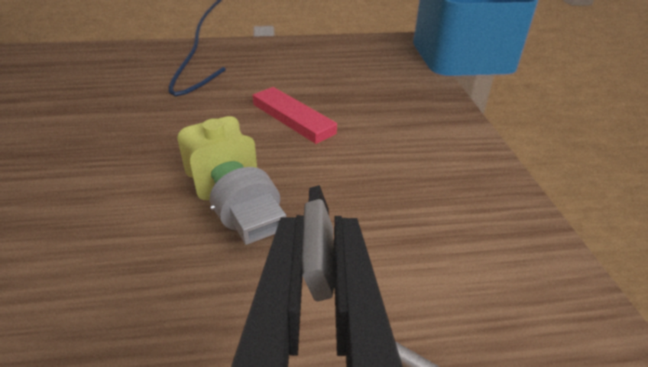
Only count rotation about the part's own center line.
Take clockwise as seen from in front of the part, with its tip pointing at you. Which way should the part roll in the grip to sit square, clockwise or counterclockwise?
counterclockwise
